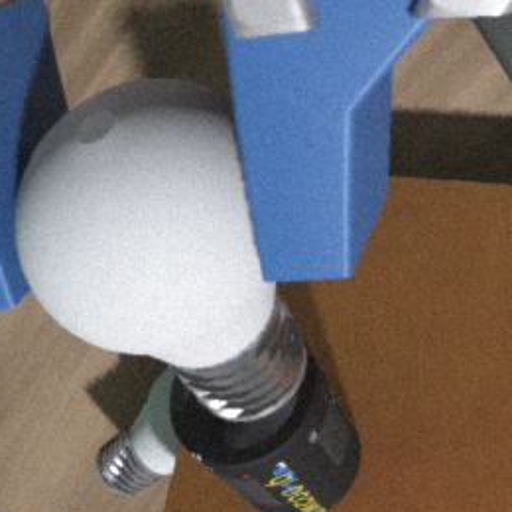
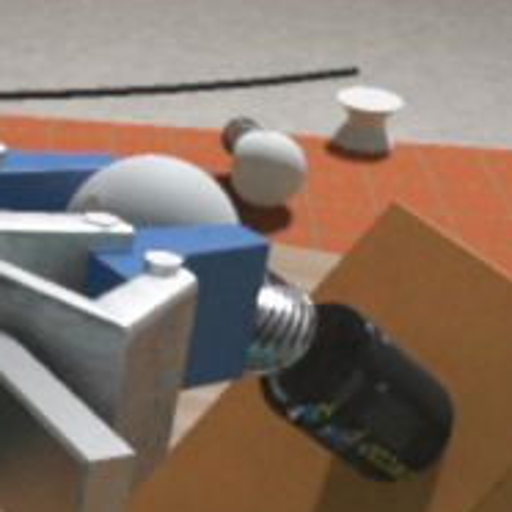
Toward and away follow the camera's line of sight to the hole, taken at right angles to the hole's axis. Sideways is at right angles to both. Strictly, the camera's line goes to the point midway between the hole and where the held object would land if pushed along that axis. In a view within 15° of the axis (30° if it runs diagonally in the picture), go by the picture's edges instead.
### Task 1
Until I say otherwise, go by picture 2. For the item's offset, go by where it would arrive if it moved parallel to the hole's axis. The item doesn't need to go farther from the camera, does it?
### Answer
No, it doesn't.

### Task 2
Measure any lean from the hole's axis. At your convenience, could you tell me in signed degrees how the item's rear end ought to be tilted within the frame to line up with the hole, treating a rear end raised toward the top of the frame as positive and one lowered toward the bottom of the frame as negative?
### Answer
+3°
